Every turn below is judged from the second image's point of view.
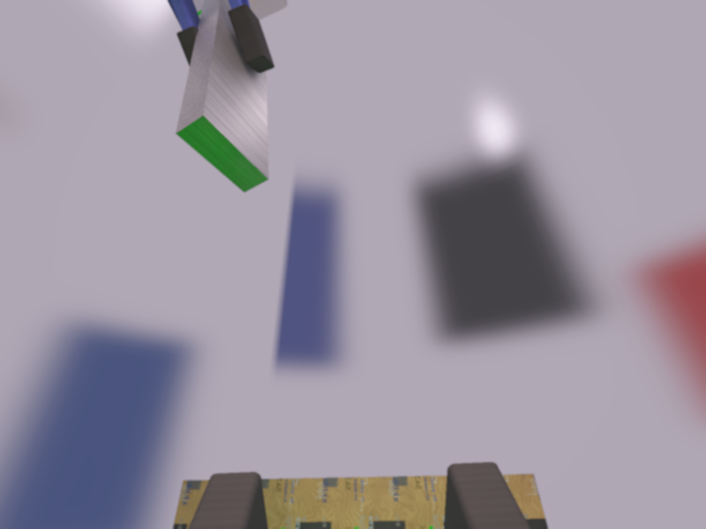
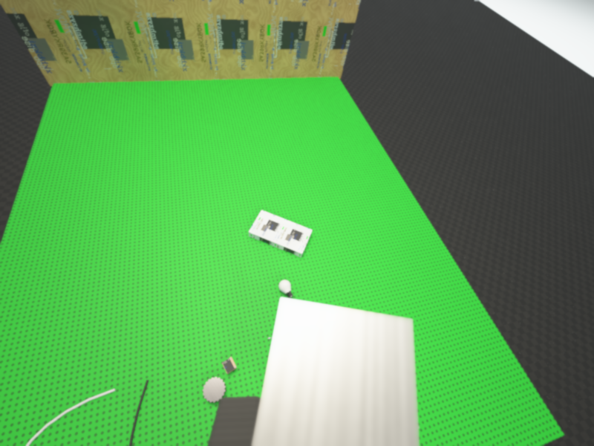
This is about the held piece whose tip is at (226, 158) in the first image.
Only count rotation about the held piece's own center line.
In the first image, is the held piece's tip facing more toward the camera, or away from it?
toward
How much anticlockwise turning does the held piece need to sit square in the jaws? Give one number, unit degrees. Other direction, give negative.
11
